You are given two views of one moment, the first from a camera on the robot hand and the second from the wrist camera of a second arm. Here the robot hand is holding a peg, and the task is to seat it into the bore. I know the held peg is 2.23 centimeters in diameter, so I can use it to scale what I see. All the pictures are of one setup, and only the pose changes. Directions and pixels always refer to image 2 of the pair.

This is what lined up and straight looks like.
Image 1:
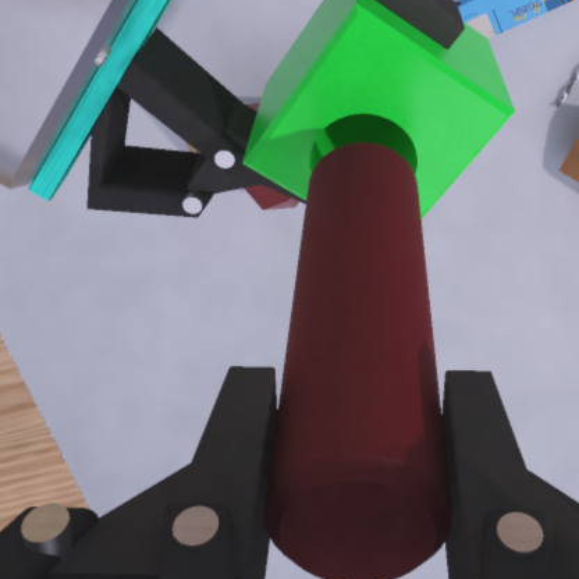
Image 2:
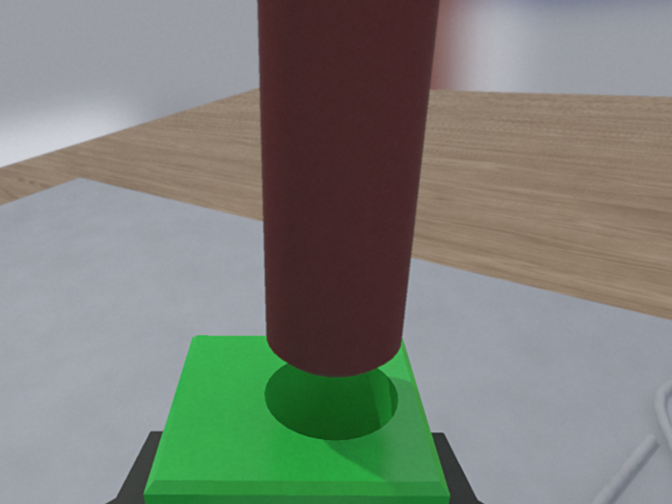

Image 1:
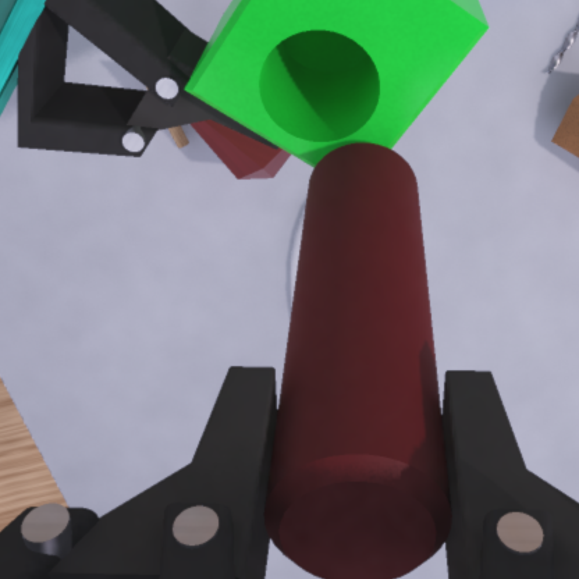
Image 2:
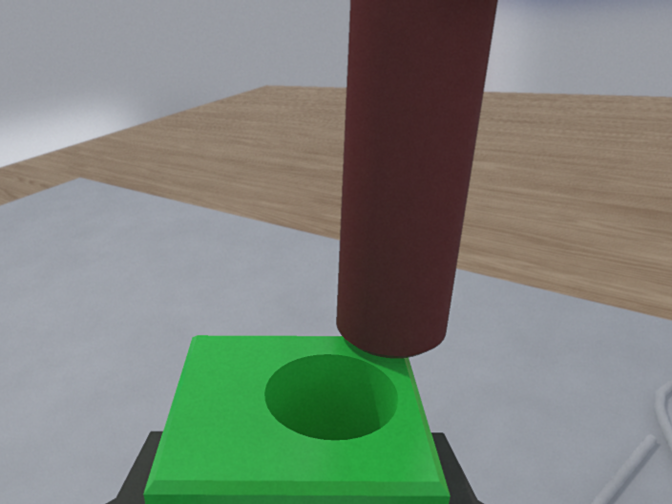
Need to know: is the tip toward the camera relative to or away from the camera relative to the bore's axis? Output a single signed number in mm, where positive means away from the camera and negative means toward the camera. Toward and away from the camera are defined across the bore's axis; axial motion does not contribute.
20.9
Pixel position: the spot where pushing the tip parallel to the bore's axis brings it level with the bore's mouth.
x=389, y=333

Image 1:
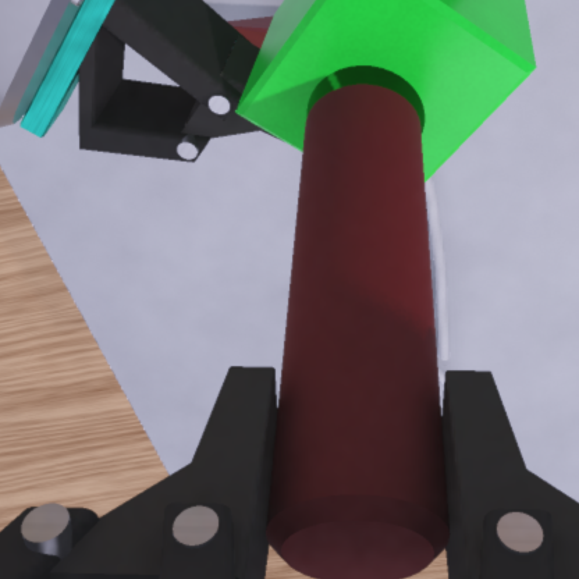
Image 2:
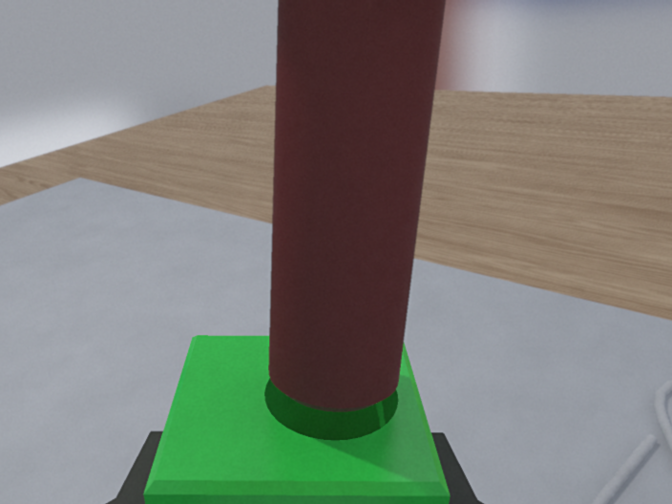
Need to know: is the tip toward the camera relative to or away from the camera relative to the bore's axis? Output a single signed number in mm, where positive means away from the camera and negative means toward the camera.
-0.2
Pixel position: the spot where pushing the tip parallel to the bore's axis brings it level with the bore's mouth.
x=332, y=393

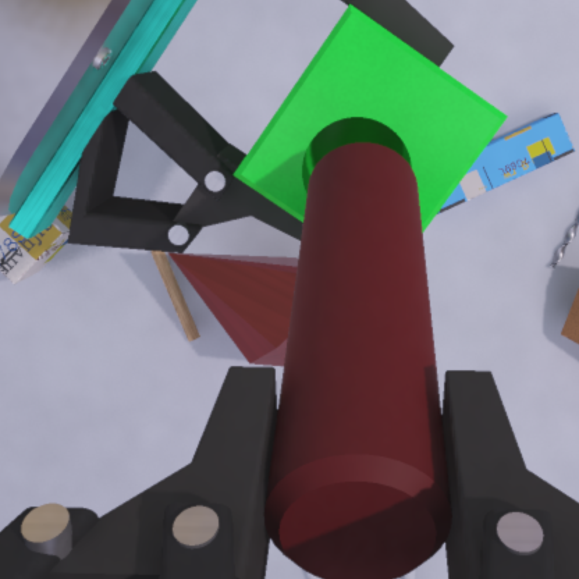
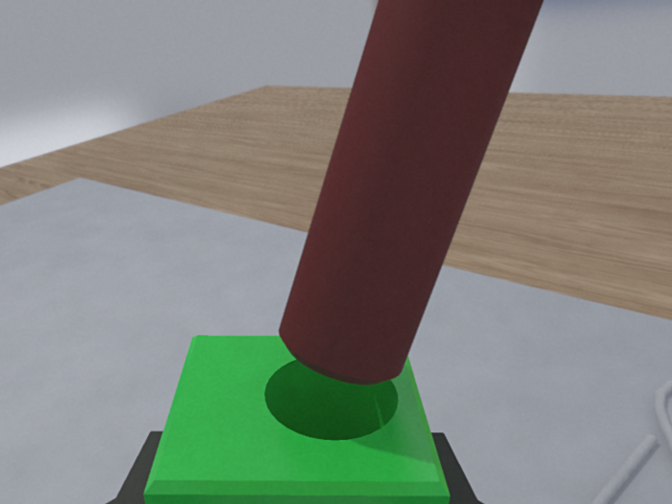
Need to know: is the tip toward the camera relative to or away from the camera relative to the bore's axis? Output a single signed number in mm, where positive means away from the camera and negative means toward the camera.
2.3
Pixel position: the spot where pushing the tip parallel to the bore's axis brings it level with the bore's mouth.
x=335, y=384

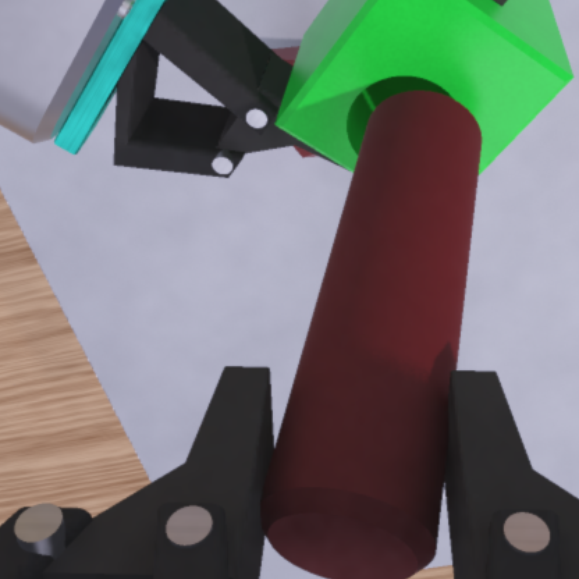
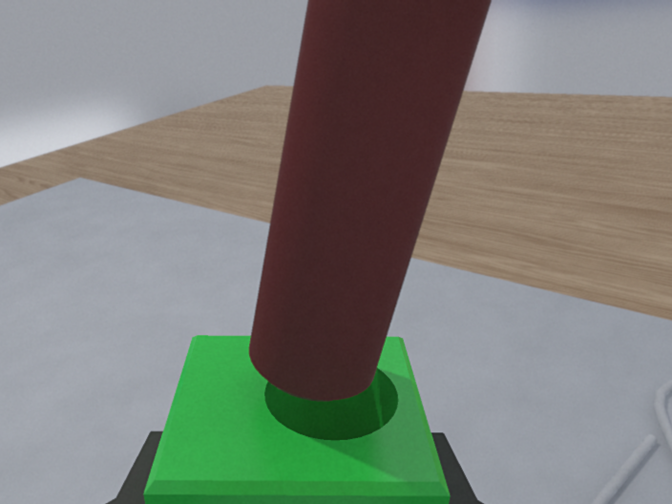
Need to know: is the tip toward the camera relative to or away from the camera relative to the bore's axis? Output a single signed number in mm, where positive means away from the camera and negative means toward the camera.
2.1
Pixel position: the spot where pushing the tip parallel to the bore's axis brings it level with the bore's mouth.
x=309, y=384
